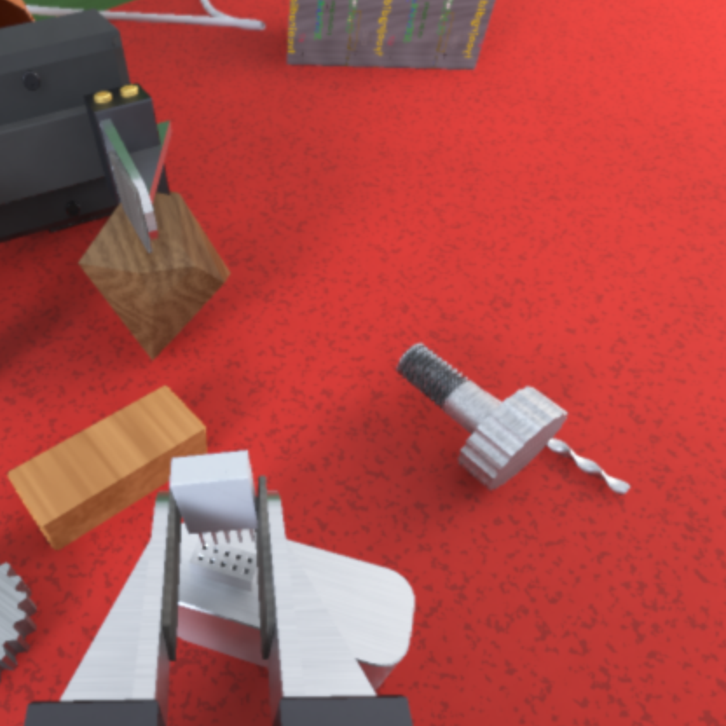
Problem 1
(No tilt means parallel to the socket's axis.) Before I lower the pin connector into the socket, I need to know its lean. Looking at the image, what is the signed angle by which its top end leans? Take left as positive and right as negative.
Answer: 7.6°

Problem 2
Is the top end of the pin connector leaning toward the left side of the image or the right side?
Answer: Left side

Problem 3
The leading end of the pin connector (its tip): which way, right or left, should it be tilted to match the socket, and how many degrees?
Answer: Left, 7.6°

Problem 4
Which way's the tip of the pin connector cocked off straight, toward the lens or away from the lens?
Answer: Toward

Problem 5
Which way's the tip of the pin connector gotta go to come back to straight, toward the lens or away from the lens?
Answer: Away

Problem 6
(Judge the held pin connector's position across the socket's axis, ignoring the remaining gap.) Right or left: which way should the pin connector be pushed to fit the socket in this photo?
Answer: It should be pushed to the left.

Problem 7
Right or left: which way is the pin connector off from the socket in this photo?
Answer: It's off to the right.

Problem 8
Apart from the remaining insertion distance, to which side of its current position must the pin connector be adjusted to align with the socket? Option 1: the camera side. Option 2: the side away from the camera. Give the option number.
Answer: 1

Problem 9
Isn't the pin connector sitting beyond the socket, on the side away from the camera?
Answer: Yes

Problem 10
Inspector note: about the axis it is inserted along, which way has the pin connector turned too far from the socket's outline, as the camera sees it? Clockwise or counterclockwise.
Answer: counterclockwise
